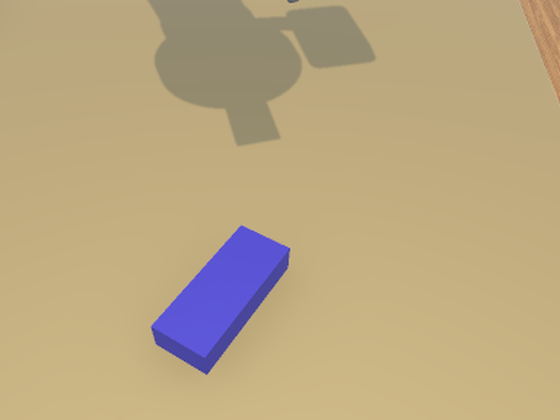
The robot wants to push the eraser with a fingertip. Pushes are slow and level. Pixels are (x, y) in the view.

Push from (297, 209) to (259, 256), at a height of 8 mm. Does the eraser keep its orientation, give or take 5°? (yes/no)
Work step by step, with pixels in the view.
In the view, it goes mostly down.
The center of mass is at (225, 294).
The push's line passes through the center of mass.
Pushing down, through the center of mass, slides it with almost no turn.
Answer: yes
